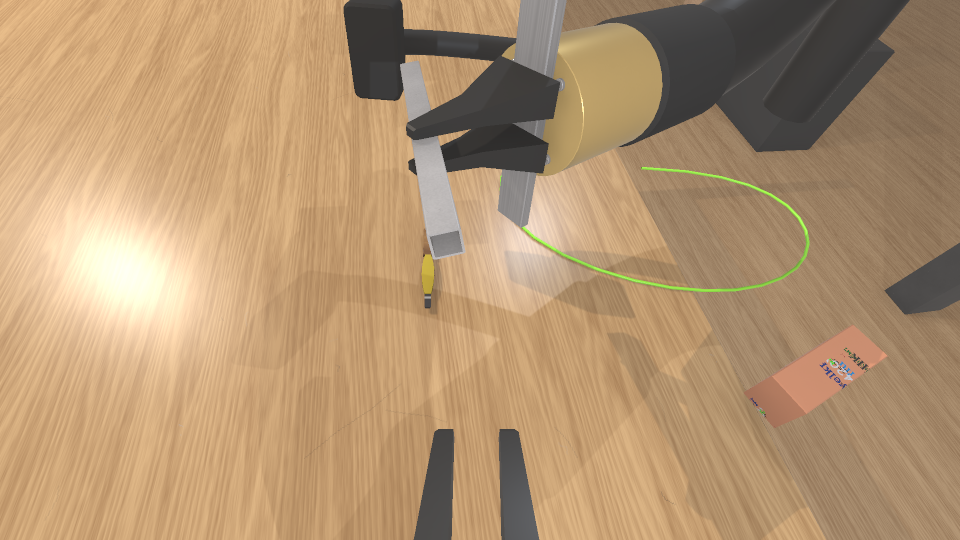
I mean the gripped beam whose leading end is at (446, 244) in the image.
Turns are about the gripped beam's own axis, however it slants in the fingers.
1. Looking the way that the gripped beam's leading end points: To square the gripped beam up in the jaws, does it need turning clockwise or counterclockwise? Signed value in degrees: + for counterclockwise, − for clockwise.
11
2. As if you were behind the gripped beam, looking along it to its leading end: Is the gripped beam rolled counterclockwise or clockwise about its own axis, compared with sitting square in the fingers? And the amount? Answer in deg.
11 degrees clockwise
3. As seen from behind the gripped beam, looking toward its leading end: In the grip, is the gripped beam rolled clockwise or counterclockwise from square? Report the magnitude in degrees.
11 degrees clockwise
